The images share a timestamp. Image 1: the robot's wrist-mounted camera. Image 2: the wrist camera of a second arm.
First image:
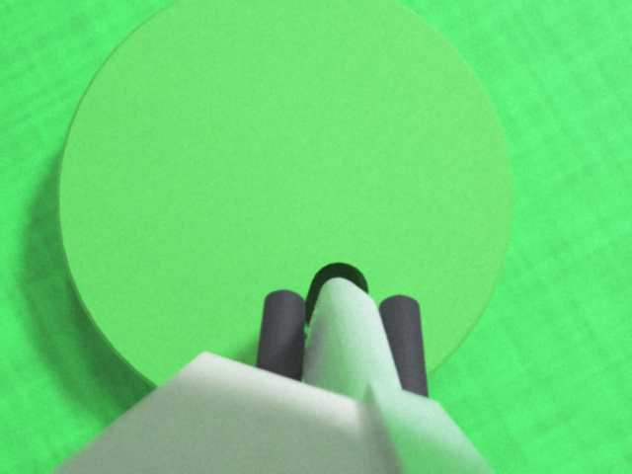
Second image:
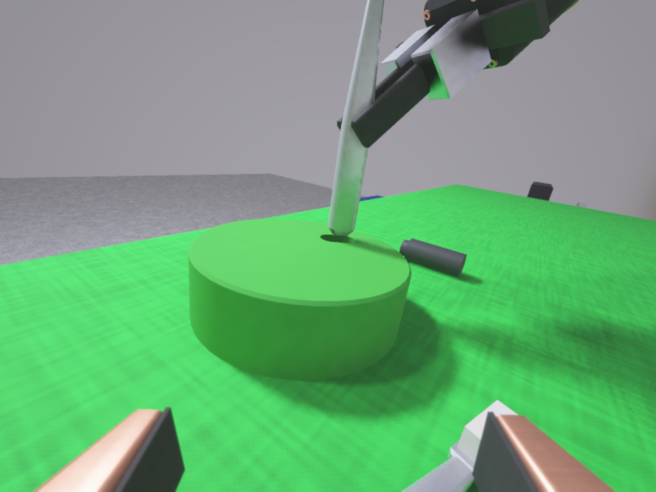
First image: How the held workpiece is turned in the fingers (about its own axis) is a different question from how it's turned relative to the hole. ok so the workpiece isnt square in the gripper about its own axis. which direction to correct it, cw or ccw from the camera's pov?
ccw
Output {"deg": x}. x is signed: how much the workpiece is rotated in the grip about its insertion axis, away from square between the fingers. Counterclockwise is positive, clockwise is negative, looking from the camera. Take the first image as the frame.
{"deg": -15}
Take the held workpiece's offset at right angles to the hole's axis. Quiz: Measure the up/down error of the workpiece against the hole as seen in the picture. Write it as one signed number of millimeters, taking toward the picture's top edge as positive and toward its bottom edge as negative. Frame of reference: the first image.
-1 mm
